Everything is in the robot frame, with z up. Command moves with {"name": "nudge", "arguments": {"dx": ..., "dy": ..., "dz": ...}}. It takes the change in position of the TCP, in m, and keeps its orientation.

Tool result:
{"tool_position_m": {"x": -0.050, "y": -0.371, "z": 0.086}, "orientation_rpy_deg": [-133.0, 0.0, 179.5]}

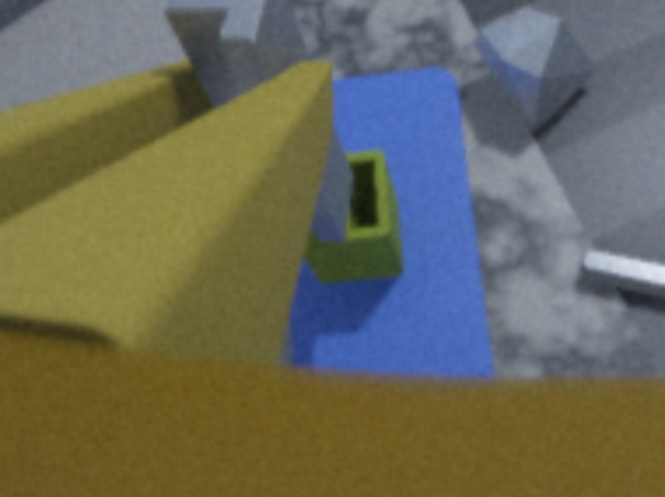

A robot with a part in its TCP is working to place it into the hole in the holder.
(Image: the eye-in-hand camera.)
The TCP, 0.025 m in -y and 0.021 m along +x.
{"name": "nudge", "arguments": {"dx": 0.021, "dy": -0.025, "dz": 0.000}}
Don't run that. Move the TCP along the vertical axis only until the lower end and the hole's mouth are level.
{"name": "nudge", "arguments": {"dx": 0.000, "dy": 0.000, "dz": -0.007}}
